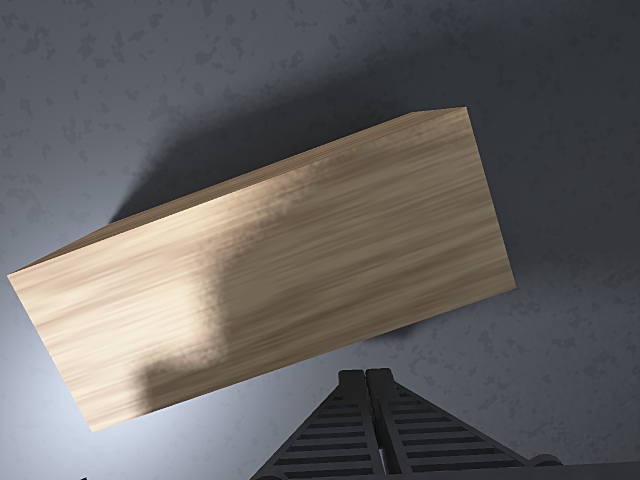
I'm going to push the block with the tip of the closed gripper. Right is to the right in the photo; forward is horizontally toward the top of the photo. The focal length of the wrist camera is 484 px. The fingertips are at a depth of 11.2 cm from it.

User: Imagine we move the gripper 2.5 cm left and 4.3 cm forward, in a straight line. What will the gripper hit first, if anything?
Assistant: The block

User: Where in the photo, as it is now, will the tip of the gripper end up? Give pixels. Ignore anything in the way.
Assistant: [248, 199]

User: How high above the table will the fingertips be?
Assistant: 1.4 cm
